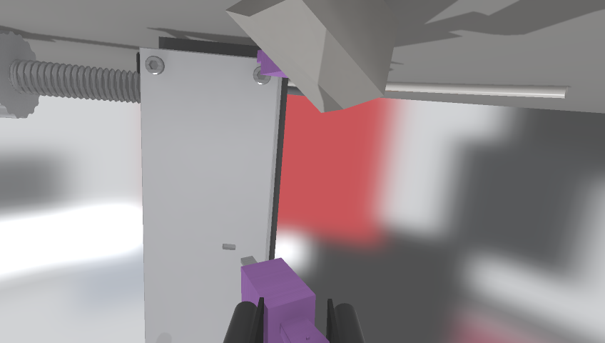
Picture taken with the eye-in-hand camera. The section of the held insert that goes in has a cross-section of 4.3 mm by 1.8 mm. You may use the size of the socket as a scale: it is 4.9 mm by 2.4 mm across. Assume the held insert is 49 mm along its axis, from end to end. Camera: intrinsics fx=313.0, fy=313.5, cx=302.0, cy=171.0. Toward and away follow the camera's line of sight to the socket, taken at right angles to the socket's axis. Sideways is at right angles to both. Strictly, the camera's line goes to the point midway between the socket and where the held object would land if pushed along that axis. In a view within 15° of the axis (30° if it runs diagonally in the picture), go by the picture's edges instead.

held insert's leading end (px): (246, 259)
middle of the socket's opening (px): (229, 246)
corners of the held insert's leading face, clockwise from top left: (240, 258), (252, 255), (252, 260), (240, 262)
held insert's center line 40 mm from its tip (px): (299, 333)
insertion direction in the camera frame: [0.00, -0.21, 0.98]
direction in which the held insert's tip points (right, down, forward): [-0.47, -0.20, 0.86]
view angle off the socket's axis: 29°
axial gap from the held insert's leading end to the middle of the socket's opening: 8.3 mm
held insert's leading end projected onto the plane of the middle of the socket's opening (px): (250, 248)
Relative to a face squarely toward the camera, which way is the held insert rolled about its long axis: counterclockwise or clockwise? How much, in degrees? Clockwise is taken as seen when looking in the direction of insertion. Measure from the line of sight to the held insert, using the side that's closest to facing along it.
clockwise, 30°
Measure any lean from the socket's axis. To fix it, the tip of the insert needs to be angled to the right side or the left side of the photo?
It needs to be angled to the right side.
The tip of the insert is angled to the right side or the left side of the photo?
It is angled to the left side.
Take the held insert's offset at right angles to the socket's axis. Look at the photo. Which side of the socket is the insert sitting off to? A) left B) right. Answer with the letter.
B
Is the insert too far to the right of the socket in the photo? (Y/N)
Y
